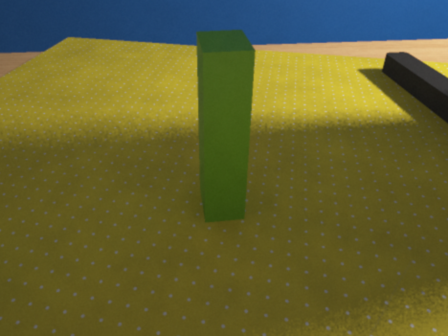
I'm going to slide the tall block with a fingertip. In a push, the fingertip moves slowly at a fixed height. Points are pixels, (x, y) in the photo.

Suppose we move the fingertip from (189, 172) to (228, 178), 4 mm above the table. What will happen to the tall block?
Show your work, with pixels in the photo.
In the photo, it goes mostly right.
The center of mass is at (222, 132). Projected to the push's height, it's at (221, 196).
The push's line passes above the center of mass.
Pushing right, above the center of mass, turns it clockwise.
Answer: It slides, and turns clockwise by about 10° (seen from above).
